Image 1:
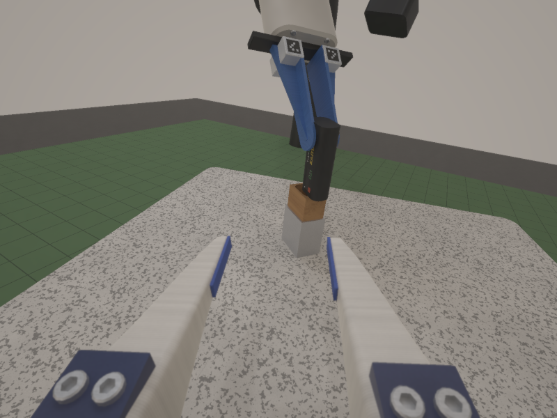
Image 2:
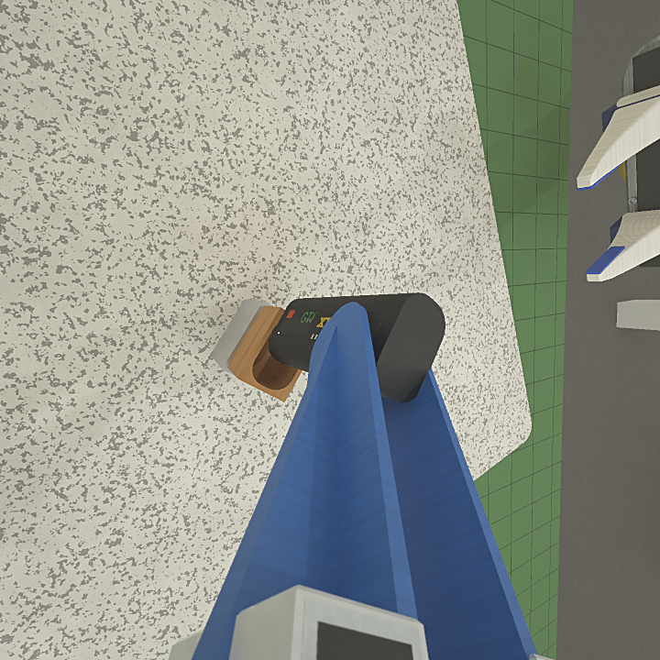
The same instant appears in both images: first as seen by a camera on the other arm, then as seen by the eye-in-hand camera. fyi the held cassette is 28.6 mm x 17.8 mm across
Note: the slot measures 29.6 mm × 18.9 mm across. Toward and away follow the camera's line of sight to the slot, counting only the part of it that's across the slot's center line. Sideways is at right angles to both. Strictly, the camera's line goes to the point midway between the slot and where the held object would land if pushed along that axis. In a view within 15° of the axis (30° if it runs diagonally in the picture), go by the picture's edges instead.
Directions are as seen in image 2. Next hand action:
Tilt the held cassette's back end 4° down in the image and 5° towards the camera, pivoting on its leading end. Move the held cassette 11 mm down in the image and 1 mm towards the camera. Then guide it straight in.
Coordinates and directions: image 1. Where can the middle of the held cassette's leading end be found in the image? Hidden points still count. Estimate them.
(314, 193)
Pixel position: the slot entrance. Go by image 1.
(307, 190)
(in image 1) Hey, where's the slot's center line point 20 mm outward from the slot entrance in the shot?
(310, 170)
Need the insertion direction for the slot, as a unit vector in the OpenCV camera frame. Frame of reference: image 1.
[-0.08, 0.88, 0.47]
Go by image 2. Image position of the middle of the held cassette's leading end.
(295, 331)
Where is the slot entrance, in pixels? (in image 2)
(282, 355)
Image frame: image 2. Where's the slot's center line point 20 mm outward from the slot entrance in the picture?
(299, 364)
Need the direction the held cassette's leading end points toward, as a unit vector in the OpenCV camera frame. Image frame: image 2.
[-0.54, -0.05, 0.84]
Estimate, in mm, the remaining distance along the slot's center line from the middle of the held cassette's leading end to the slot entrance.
2 mm
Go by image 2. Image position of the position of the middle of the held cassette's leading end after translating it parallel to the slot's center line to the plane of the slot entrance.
(294, 331)
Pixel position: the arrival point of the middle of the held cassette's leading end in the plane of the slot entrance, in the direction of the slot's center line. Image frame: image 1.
(314, 194)
